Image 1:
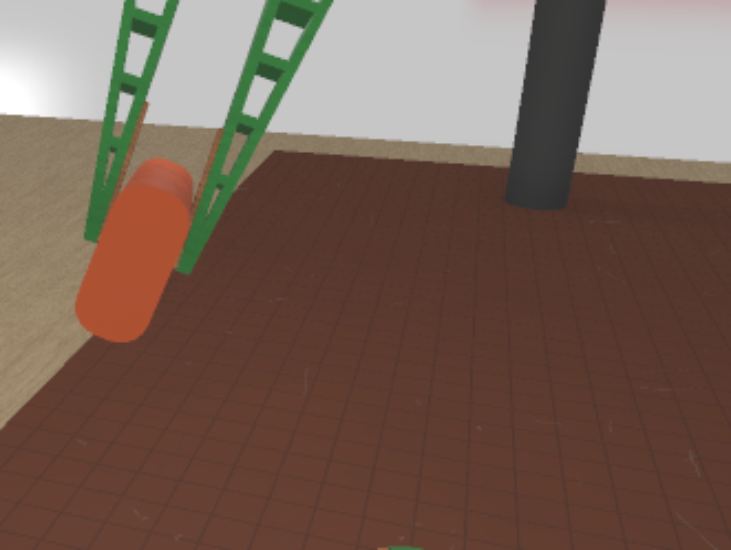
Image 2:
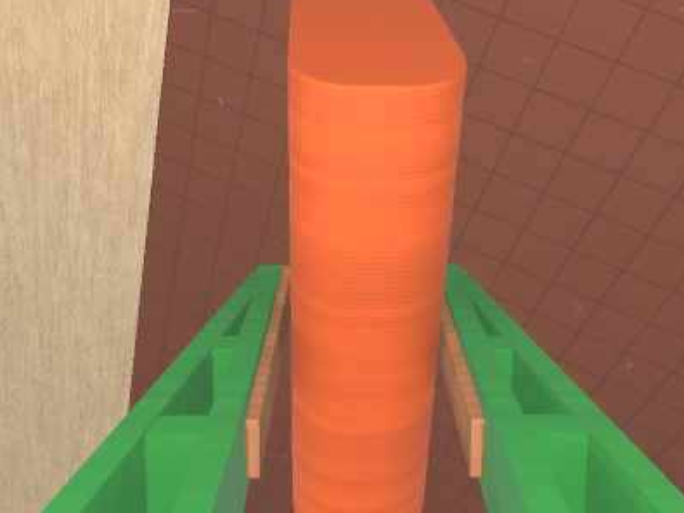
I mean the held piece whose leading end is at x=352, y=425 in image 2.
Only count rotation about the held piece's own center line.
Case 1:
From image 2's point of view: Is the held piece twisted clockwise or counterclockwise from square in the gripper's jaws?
counterclockwise
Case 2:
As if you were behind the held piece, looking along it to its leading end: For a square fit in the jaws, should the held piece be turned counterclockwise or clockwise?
clockwise
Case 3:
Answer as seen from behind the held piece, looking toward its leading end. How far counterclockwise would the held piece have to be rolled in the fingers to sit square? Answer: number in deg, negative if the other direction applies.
-3
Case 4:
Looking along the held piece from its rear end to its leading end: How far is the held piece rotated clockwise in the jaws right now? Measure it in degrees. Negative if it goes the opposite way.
-3
